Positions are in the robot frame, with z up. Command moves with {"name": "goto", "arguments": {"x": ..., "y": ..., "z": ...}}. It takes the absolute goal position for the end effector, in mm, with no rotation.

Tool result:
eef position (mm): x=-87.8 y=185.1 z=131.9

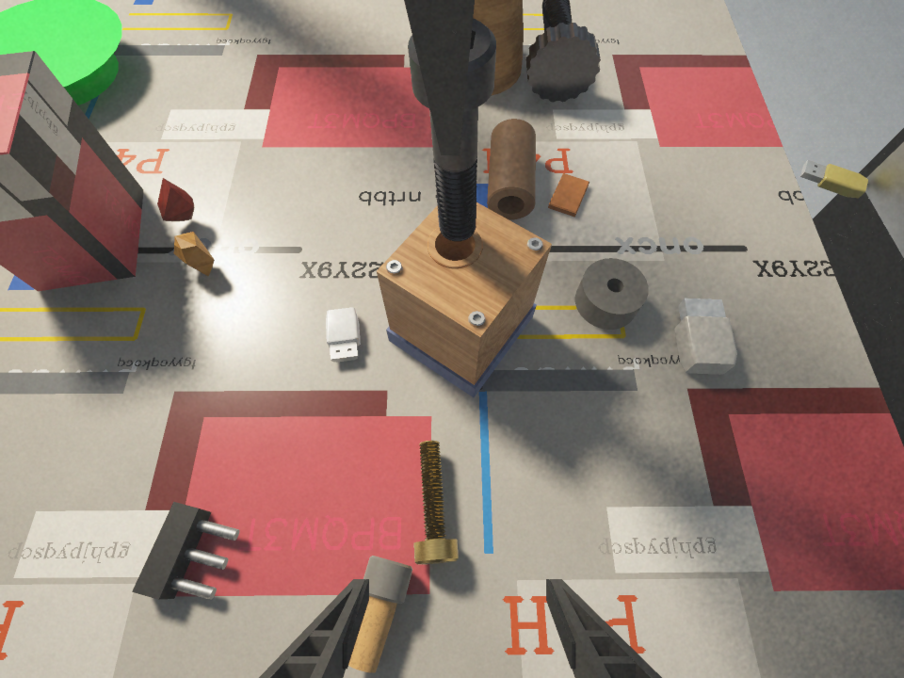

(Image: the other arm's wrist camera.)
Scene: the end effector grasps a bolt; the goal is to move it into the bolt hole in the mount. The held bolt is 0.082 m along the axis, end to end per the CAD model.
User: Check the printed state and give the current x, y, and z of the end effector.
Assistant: x=-87.8 y=185.1 z=131.9
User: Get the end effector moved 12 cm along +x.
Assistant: {"name": "goto", "arguments": {"x": 32.2, "y": 185.1, "z": 131.9}}
